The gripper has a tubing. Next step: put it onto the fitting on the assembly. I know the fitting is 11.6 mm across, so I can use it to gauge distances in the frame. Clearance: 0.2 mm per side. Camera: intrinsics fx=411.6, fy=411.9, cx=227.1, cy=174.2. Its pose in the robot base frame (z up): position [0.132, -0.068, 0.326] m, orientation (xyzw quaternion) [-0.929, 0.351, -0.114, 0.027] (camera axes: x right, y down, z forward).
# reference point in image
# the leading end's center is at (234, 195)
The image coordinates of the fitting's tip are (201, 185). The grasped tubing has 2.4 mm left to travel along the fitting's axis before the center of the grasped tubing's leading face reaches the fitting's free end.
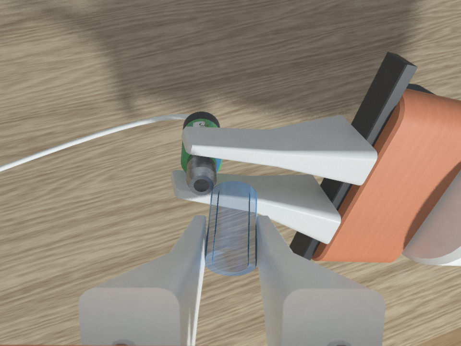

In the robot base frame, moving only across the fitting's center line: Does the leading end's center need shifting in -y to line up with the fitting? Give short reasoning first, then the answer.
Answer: Move right ≈ -11.9 mm, along [0.77, -0.62, 0.17]
Move away from the camera ≈ -3.8 mm, along [-0.39, -0.66, -0.64]
y: -11.9 × -0.62 + -3.8 × -0.66 = 9.9 mm
=> No

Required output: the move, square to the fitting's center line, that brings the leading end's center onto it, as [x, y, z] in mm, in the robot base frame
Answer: [-7.7, 9.8, 0.3]

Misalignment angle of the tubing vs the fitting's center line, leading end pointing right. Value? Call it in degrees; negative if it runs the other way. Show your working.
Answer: Leading end at (234, 195)
20 mm back along its center line: (231, 241)
If it were straight, that would be at (237, 231)
The difference has a component of 6.6 px left
At about 2.97 px/mm, that's 6.6 / 2.97 = 2.2 mm
Its rear end leans asin(2.2 / 20) = 6° that way, so its leading end points right
=> 6

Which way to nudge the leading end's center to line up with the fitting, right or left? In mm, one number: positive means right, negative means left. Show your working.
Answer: Leading end at (234, 195), fitting at (201, 185)
Gap along the axis ≈ 2.4 mm
Pushed straight on, it lands at (233, 191)
Its miss has a component of 31.7 px right
Scale that way ≈ 2.67 px/mm
Offset = 31.7 / 2.67 = 11.9 mm
=> -11.9

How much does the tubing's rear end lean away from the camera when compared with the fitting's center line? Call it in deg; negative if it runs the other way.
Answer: 14

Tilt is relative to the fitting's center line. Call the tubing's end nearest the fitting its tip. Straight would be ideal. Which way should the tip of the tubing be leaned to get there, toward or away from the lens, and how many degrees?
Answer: Away from the lens, 14°

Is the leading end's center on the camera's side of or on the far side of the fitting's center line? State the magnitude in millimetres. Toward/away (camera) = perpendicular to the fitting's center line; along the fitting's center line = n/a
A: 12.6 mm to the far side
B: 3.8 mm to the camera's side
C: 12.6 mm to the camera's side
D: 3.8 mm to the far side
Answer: D

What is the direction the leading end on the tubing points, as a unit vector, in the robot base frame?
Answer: [0.67, 0.50, -0.55]

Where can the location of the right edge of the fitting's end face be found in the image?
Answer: (213, 184)

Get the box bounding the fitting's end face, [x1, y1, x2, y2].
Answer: [189, 175, 213, 195]

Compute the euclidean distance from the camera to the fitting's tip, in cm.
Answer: 15.4 cm
